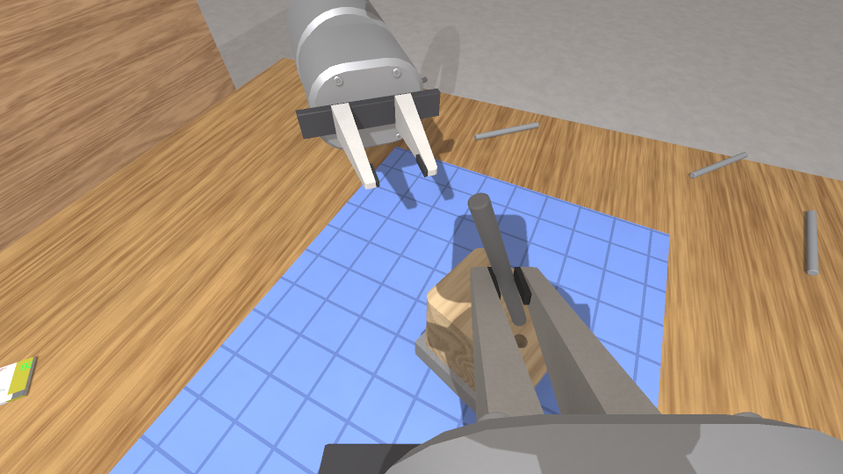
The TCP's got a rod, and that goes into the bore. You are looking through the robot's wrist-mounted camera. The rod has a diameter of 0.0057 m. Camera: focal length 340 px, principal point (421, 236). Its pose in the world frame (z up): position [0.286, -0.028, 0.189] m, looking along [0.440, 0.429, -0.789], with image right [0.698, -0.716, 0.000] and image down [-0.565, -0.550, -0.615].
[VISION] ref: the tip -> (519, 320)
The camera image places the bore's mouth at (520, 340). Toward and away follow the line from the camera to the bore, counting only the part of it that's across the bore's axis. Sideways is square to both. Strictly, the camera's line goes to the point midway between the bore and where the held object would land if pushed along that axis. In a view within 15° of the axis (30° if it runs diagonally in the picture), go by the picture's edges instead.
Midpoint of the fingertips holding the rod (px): (502, 271)
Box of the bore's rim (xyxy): [512, 334, 527, 348]
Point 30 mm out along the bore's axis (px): (540, 308)
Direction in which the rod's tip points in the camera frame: [0.35, 0.60, 0.72]

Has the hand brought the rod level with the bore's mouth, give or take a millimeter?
No
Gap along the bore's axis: 10.3 mm
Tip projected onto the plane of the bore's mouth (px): (513, 330)

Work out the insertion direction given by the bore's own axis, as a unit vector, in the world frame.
[0.00, 0.00, -1.00]

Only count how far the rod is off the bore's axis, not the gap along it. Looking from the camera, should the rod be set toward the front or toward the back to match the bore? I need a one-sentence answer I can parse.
It should be set toward the front.

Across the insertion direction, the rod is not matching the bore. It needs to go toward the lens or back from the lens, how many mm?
Toward the lens, 2.7 mm.

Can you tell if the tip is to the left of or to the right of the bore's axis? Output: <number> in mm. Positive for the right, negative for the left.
-4.2

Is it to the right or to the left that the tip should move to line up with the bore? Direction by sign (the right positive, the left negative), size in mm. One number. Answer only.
4.2

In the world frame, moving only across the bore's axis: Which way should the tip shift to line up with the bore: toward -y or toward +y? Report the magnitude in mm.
4.6 mm -y

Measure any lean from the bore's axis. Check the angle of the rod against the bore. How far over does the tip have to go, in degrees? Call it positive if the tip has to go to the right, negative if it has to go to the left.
-17°

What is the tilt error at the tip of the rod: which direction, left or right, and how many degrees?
Right, 17°

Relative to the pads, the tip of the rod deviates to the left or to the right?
Right

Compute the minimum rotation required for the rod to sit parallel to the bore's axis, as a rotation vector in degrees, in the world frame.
[16, 13, 0]

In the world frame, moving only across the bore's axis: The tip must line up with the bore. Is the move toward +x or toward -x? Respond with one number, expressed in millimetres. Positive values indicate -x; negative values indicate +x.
2.1
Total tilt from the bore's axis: 21°
